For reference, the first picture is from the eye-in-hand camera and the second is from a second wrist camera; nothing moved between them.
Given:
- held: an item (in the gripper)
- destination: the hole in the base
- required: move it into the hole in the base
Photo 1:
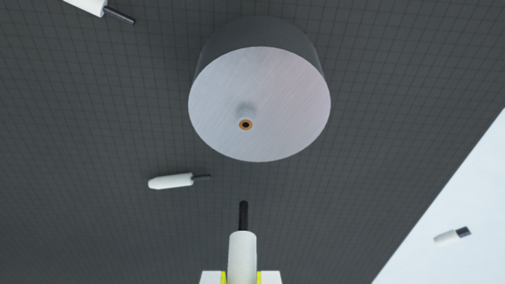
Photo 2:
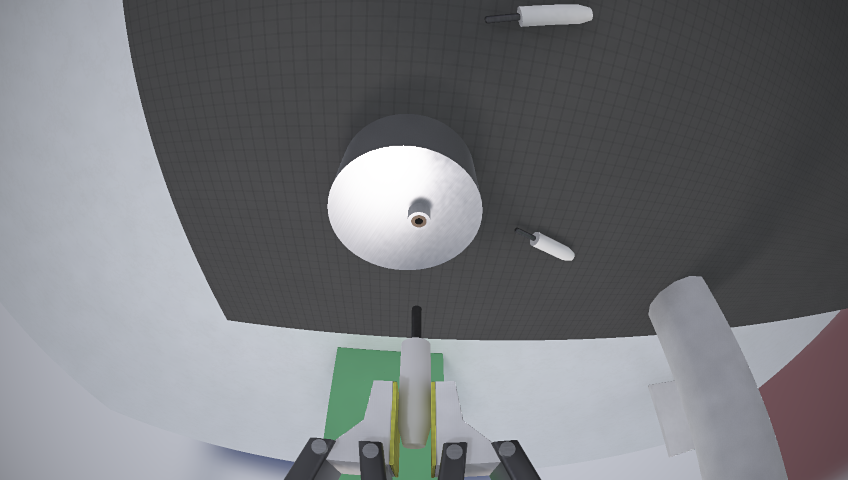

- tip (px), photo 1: x=243, y=202
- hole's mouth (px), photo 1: x=245, y=124
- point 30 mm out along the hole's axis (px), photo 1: x=244, y=161
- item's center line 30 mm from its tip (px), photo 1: x=242, y=266
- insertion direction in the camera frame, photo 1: [0.00, -0.67, 0.74]
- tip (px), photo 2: x=416, y=307
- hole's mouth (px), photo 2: x=418, y=221
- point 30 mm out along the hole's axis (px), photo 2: x=417, y=262
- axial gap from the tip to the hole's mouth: 55.4 mm
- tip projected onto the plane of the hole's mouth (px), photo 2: x=418, y=221
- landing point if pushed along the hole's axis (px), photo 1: x=245, y=124

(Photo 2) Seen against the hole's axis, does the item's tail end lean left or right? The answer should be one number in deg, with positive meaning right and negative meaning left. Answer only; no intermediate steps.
0

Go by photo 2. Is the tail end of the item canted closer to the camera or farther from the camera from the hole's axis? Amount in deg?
0°

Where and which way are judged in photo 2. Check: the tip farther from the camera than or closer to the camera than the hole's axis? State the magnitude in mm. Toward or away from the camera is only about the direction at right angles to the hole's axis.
0.0 mm
